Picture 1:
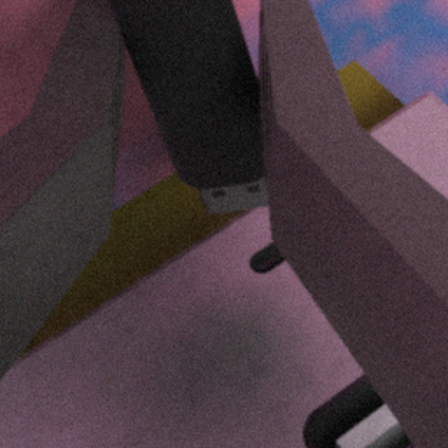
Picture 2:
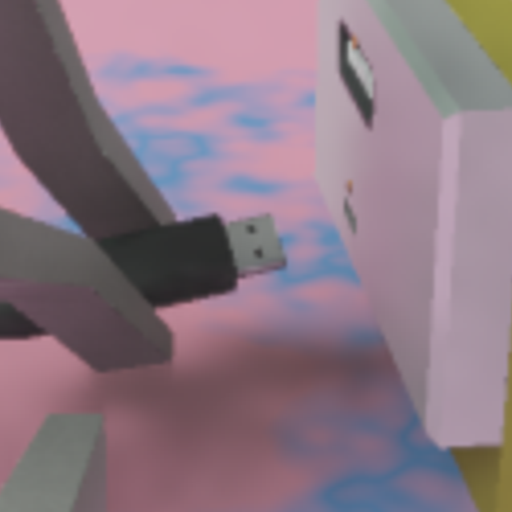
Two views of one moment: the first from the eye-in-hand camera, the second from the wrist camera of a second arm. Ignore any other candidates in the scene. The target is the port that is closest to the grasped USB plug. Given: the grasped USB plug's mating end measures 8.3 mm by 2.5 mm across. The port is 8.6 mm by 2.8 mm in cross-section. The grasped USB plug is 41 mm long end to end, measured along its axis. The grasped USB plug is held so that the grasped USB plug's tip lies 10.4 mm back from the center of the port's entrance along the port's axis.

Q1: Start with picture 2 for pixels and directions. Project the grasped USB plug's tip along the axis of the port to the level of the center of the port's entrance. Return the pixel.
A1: (355, 235)

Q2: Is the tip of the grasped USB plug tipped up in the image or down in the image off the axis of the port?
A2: Up

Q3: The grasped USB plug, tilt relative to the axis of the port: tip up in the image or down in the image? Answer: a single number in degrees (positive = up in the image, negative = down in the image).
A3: 9

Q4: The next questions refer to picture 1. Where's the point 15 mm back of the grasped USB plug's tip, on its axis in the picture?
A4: (208, 106)

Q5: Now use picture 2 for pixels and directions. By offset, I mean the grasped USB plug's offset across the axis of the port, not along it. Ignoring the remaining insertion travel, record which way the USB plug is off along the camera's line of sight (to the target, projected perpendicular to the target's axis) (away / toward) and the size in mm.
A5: Toward, 2.7 mm

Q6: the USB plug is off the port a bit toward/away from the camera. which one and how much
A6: toward, 2.7 mm

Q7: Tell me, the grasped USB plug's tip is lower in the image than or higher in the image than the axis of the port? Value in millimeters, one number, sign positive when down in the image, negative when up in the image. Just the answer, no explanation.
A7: 2.7

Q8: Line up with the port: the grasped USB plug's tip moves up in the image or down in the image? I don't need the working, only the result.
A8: Up

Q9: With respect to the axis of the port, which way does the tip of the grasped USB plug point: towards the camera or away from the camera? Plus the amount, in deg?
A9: 1° away

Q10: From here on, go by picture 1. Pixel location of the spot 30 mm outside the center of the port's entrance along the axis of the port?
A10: (265, 68)

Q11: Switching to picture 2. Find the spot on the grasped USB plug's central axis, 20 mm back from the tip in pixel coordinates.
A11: (133, 273)

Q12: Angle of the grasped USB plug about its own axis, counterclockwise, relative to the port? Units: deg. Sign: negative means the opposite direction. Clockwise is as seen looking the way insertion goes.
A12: -36

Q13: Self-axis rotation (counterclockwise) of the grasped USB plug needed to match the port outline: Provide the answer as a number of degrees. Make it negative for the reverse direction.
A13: 36

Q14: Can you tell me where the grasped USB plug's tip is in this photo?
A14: (279, 240)

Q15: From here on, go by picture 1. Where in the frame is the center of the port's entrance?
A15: (282, 248)

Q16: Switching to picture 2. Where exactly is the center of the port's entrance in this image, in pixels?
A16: (350, 215)

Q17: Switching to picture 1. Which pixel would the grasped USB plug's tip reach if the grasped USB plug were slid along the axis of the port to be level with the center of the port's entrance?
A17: (250, 258)

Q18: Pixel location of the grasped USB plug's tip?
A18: (243, 201)
